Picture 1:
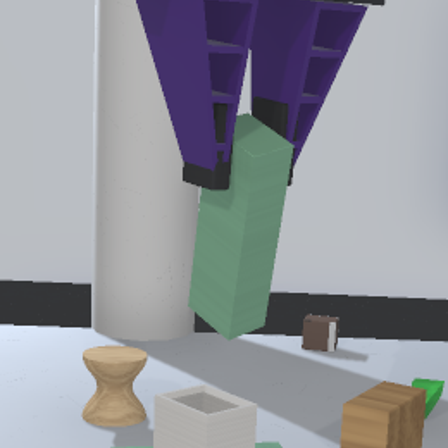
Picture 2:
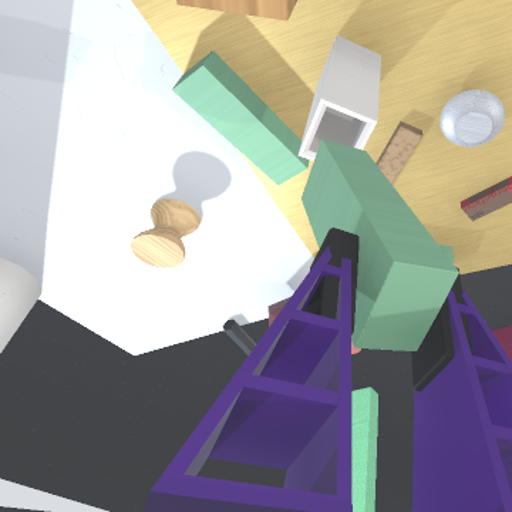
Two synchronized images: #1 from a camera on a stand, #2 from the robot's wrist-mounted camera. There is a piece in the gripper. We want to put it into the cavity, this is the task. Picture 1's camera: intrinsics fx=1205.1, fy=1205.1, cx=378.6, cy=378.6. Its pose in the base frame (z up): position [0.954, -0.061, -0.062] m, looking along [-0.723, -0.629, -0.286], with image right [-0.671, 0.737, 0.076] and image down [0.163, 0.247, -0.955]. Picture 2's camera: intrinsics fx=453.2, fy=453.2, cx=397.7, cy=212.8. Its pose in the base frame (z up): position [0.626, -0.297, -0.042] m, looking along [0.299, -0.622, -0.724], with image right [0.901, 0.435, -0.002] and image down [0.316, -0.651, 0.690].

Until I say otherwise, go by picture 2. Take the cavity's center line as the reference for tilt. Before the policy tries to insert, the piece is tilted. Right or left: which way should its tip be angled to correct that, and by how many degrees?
Right, 16.0 degrees
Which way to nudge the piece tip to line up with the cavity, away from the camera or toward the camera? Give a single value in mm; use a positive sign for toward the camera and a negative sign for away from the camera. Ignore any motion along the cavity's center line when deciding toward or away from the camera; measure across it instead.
-9.2
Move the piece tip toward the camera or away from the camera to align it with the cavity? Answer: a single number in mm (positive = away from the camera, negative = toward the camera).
+9.2
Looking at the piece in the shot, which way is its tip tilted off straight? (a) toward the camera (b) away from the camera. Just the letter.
b
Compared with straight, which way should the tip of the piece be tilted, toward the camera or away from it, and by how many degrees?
Toward the camera, 17.8°
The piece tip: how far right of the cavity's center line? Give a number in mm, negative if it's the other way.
+1.3
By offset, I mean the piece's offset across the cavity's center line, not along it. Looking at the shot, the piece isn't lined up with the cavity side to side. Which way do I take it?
Left
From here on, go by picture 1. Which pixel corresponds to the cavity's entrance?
(205, 399)
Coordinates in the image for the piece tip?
(226, 316)
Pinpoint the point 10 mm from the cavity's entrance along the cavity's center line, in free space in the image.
(206, 375)
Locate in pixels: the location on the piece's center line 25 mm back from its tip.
(233, 264)
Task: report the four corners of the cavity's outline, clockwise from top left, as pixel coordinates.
(167, 395), (203, 387), (244, 403), (208, 412)
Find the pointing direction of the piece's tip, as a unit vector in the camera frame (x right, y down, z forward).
[-0.19, 0.76, 0.63]
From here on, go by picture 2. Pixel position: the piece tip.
(333, 174)
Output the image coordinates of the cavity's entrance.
(336, 139)
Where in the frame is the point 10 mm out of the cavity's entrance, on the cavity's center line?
(334, 152)
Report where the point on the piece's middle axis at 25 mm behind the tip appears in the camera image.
(349, 204)
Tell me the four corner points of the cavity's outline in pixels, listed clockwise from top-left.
(326, 108), (366, 124), (345, 166), (307, 152)
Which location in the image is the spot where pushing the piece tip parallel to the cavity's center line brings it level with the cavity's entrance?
(342, 122)
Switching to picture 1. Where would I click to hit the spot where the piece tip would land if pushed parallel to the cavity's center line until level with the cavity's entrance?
(222, 405)
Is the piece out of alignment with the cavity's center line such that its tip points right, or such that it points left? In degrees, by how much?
4.1° left
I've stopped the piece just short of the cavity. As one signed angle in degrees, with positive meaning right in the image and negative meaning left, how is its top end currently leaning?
4.1°
